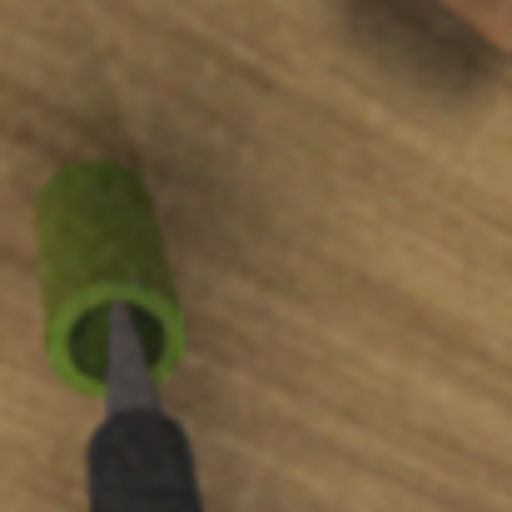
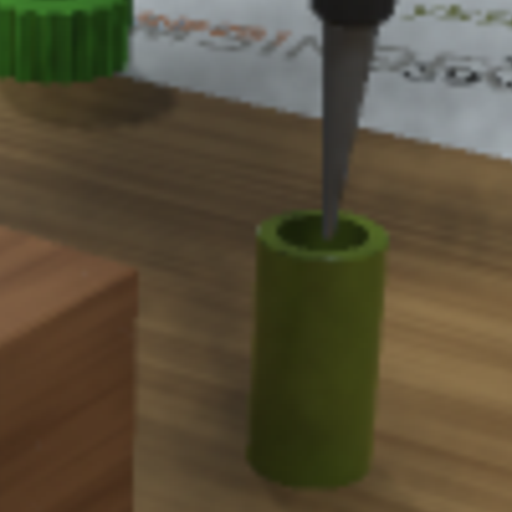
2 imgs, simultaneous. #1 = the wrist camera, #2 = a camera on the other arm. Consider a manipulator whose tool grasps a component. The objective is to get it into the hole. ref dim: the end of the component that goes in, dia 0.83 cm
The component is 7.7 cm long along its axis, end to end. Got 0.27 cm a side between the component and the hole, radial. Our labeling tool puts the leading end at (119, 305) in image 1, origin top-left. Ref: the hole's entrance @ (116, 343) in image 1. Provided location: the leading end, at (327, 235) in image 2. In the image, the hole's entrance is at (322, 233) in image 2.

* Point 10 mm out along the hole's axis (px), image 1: (124, 383)
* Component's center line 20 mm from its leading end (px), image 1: (129, 383)
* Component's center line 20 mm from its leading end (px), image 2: (341, 108)
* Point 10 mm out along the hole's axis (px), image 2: (326, 170)
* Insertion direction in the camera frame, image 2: [0.00, 0.90, 0.43]
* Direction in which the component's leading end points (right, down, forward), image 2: [-0.03, 0.88, 0.47]
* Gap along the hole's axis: 3 mm
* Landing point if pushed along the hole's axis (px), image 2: (326, 254)
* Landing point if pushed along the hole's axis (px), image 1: (117, 294)
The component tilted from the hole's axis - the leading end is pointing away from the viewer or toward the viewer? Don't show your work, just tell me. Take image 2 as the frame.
Away
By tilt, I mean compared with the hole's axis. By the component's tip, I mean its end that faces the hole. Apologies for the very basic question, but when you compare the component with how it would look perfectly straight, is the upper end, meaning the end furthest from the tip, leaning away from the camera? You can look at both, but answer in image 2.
No
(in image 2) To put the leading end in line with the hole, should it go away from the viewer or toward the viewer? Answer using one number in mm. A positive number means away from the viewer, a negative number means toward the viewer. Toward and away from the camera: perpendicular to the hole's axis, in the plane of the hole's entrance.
+8
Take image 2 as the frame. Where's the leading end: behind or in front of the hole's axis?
In front
